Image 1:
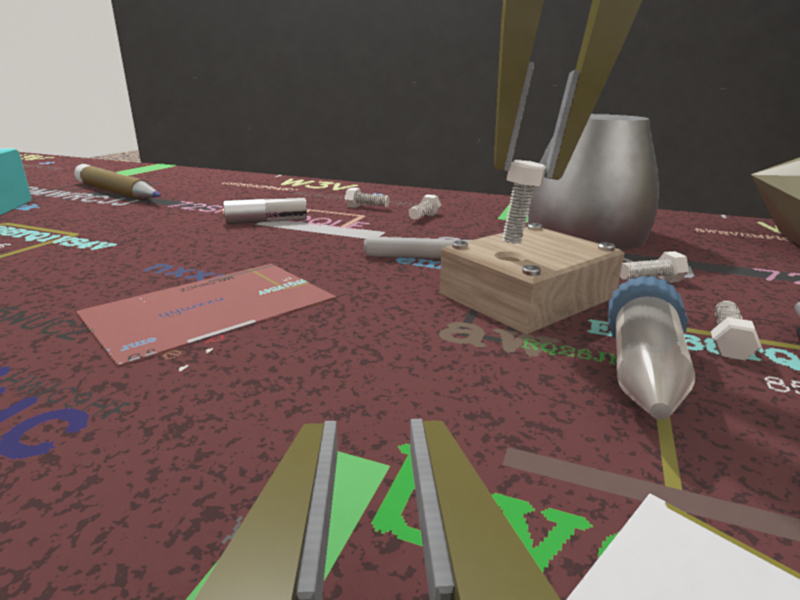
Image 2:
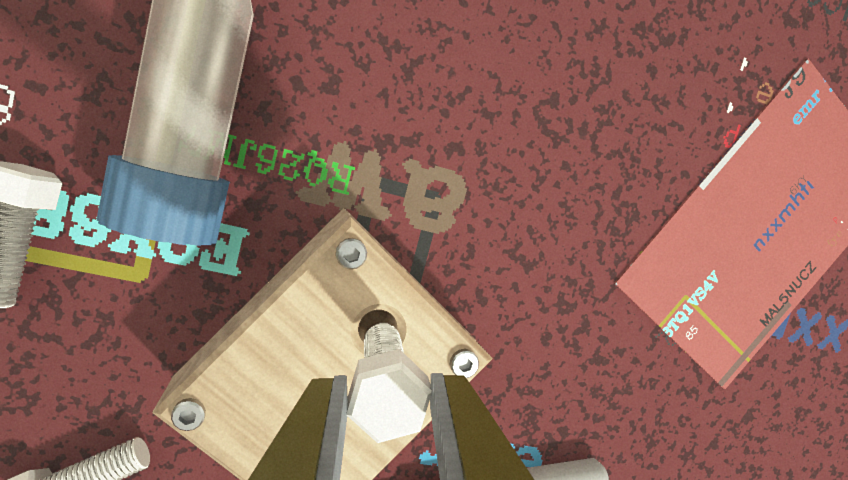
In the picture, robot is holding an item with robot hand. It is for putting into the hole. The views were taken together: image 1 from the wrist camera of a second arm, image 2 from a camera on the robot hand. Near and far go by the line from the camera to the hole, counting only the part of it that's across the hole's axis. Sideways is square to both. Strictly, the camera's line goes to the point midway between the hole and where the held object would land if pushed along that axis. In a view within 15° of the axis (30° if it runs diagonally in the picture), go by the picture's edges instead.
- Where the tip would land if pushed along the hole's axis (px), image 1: (510, 256)
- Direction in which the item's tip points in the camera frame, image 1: [-0.12, 0.91, 0.40]
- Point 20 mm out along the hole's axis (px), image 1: (515, 207)
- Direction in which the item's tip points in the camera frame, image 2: [-0.10, -0.18, 0.98]
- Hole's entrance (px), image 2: (378, 331)
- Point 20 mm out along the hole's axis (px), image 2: (393, 364)

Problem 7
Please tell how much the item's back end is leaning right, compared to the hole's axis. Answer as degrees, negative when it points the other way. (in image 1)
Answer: +6

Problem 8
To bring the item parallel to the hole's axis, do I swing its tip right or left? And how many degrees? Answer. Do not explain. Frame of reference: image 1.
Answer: 6 degrees right
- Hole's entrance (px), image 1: (510, 256)
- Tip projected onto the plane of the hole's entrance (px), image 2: (378, 331)
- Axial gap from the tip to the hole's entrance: 6.3 mm
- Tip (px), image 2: (382, 340)
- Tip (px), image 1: (511, 241)
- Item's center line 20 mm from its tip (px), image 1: (522, 191)

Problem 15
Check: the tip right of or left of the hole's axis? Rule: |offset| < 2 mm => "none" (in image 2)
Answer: none
